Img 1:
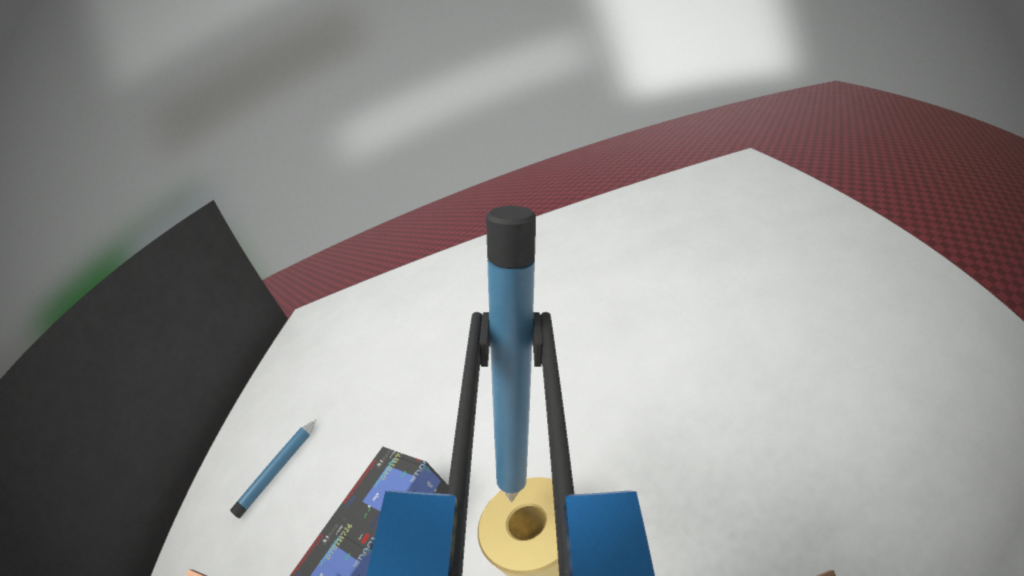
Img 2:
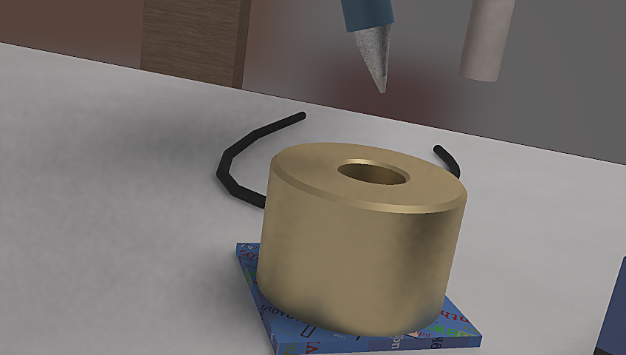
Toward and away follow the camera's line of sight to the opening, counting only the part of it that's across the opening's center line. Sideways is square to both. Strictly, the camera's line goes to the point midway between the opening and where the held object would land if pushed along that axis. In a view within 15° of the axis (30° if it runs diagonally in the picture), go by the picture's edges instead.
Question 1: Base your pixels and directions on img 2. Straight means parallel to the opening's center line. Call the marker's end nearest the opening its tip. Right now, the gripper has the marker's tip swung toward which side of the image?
Right
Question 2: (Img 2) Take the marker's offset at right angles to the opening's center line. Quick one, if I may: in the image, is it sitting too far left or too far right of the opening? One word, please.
left
